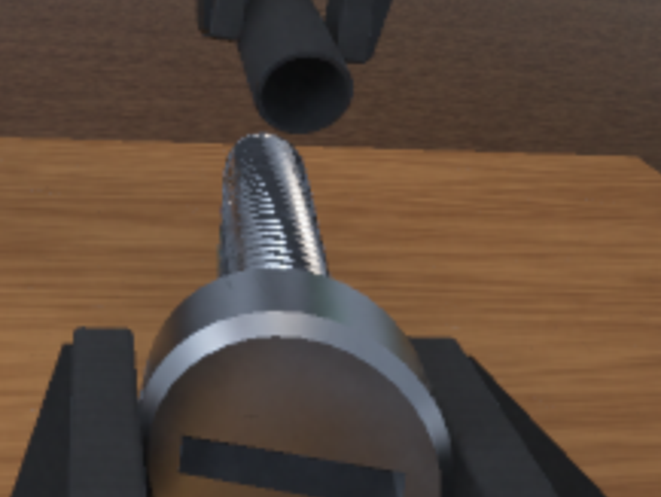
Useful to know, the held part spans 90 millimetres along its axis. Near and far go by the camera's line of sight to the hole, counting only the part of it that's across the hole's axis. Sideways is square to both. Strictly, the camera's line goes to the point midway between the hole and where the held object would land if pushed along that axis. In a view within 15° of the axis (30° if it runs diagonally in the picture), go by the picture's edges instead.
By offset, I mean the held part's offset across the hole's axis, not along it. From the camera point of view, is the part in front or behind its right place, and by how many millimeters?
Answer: Behind, 11 mm
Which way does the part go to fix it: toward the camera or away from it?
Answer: Toward the camera, 11 mm.
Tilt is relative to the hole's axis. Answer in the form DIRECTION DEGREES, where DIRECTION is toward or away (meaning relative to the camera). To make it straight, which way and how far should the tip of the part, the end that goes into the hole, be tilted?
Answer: toward 21
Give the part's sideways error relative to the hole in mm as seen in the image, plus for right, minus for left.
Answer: -12 mm
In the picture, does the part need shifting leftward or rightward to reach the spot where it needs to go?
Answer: It needs shifting rightward.
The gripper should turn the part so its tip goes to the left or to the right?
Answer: So the tip goes to the left.
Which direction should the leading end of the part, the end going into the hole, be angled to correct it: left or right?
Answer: left
